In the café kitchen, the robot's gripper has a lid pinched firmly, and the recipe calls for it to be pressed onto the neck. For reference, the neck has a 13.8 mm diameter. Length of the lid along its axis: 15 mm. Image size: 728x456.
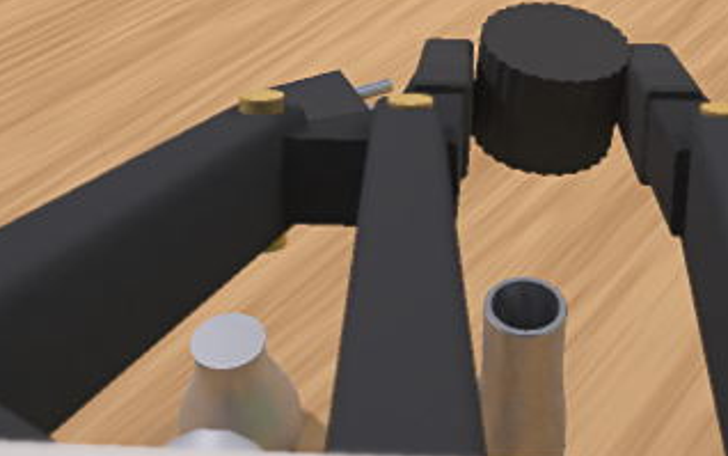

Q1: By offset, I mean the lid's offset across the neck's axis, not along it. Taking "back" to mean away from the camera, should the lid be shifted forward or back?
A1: back
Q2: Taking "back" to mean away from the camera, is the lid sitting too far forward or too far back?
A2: too far forward
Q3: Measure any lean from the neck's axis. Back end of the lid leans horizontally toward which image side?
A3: Right
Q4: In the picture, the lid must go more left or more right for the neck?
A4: More left
